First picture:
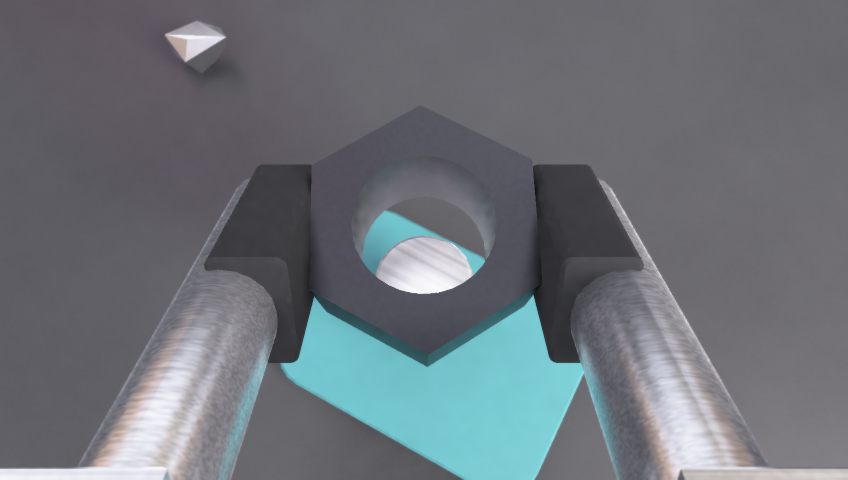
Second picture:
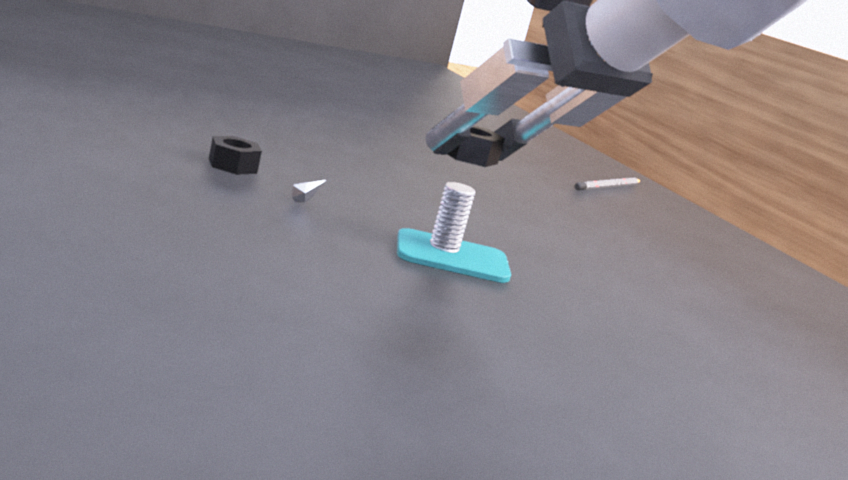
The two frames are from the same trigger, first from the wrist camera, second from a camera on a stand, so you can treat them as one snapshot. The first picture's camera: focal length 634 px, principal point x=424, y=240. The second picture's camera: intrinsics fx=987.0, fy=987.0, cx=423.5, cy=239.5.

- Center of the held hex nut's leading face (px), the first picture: x=423, y=254
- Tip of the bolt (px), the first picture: x=423, y=281
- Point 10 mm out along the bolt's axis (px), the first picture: x=423, y=269
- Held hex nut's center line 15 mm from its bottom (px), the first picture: x=423, y=226
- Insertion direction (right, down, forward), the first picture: [0.00, 0.29, 0.96]
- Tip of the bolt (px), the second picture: x=460, y=187
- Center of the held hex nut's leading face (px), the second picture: x=468, y=157
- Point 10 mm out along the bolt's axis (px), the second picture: x=464, y=172
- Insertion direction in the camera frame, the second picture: [-0.24, 0.92, 0.32]
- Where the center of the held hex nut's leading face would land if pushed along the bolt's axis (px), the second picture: x=460, y=187
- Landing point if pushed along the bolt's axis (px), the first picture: x=424, y=281
